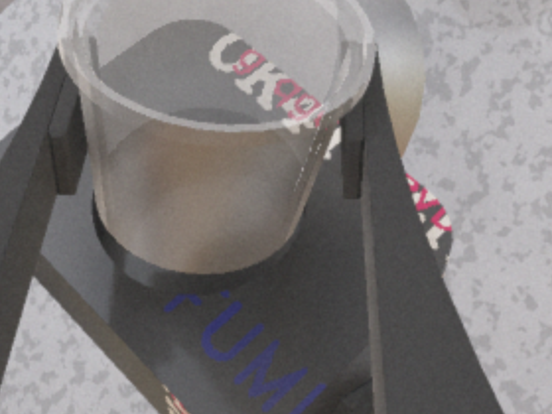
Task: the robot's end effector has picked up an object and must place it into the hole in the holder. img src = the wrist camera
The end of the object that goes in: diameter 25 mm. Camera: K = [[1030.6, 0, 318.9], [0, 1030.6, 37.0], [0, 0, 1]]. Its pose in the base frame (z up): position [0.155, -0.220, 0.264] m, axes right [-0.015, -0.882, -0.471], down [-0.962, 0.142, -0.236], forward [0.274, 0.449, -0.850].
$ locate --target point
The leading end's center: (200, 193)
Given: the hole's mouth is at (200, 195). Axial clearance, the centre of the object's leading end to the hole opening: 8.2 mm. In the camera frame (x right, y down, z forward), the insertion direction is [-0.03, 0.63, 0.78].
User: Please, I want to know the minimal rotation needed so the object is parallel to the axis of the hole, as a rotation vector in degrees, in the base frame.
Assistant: [-7, -14, -4]
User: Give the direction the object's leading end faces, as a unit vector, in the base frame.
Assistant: [-0.60, 0.51, -0.61]
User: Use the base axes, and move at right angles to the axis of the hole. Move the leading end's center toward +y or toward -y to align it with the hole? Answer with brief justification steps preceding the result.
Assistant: Move to the right ≈ 0.0 mm, along [0.14, -0.83, -0.55]
Move further from the camera ≈ 4.6 mm, along [0.91, 0.32, -0.26]
y: 0.0 × -0.83 + 4.6 × 0.32 = 1.5 mm
Final answer: +y
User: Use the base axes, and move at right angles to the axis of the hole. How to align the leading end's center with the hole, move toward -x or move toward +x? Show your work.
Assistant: Move to the right ≈ 0.0 mm, along [0.14, -0.83, -0.55]
Move further from the camera ≈ 4.6 mm, along [0.91, 0.32, -0.26]
x: 0.0 × 0.14 + 4.6 × 0.91 = 4.2 mm
Final answer: +x
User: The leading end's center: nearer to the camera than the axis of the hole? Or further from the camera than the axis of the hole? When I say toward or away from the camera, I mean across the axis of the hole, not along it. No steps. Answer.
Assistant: Nearer
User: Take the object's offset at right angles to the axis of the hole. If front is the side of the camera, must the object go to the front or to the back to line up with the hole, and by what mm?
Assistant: To the back, 4.6 mm.
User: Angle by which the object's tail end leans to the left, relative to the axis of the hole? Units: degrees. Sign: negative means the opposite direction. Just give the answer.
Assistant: -10
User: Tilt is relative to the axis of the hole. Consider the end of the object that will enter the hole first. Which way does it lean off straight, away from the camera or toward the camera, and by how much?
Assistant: Toward the camera, 13°
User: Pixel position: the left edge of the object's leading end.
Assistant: (95, 195)
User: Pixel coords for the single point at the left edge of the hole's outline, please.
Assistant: (91, 210)
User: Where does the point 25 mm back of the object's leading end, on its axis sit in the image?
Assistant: (220, 30)
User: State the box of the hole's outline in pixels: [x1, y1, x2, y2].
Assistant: [91, 108, 306, 294]
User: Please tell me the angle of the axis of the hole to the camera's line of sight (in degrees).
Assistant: 31 degrees
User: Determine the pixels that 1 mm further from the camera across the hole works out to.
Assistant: 6.6
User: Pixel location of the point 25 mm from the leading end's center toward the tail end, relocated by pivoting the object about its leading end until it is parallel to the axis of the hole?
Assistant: (184, 70)
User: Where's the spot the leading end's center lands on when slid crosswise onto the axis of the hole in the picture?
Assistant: (195, 162)
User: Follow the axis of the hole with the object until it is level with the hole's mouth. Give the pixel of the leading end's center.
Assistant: (204, 226)
